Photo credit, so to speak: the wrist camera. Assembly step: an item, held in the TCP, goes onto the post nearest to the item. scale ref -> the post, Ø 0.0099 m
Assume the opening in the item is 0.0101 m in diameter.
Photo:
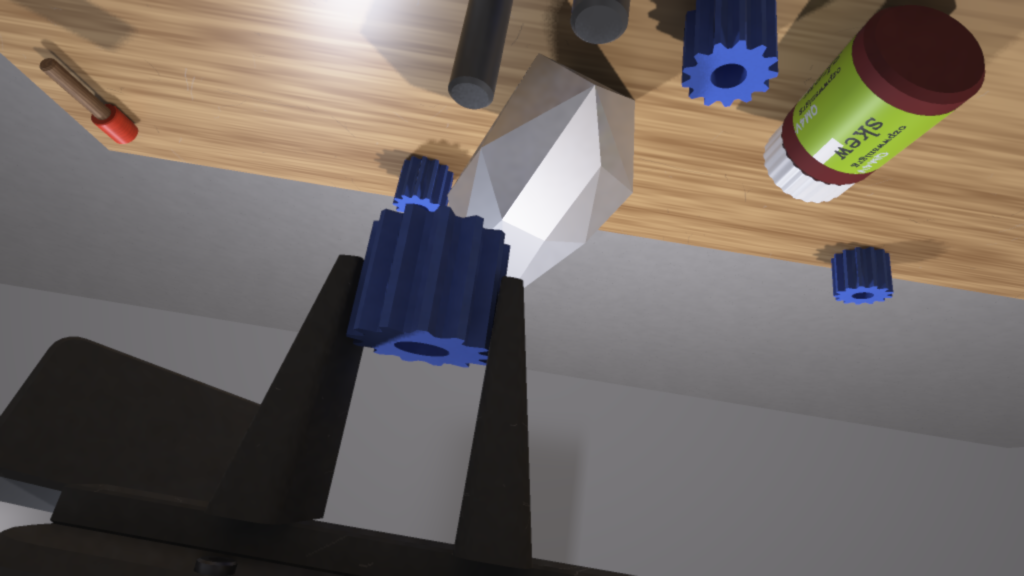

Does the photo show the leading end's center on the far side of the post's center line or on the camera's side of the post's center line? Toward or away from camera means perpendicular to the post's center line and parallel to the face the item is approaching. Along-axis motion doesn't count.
Far side

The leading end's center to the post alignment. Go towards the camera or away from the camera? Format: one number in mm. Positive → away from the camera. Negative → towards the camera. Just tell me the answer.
-2.3

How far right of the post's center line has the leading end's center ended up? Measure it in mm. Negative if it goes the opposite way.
0.8

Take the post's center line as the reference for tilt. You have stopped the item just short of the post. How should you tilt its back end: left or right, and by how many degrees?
Left, 2°
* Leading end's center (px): [442, 238]
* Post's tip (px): [470, 96]
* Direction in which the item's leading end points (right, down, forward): [0.12, -0.93, 0.35]
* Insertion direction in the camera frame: [0.15, -0.93, 0.35]
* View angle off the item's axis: 66°
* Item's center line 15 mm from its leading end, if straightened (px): [426, 310]
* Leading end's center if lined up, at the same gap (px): [439, 232]
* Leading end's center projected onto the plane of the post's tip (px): [472, 104]
